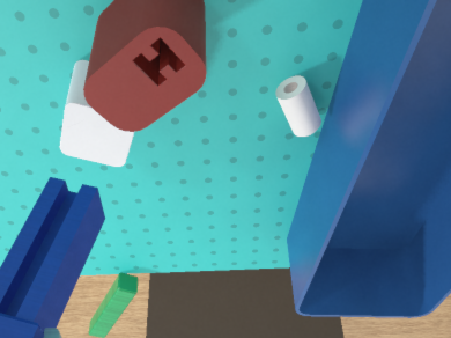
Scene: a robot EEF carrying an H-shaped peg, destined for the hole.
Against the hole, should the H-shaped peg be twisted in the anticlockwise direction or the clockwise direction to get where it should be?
anticlockwise
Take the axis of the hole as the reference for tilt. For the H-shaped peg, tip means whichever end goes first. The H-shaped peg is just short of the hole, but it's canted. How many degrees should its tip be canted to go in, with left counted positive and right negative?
+14°
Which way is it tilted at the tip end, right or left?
right
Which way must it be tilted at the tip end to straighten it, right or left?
left
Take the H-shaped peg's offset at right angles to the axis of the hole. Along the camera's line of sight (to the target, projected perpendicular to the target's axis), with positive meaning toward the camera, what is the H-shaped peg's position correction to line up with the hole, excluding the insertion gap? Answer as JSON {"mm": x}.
{"mm": -2.6}
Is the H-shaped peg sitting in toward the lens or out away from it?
in
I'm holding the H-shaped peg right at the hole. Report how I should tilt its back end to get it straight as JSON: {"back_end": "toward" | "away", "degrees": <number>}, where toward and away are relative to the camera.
{"back_end": "toward", "degrees": 6}
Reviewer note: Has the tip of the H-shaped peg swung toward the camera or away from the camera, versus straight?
The tip has swung 6° toward the camera.
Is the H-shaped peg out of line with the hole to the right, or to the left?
left
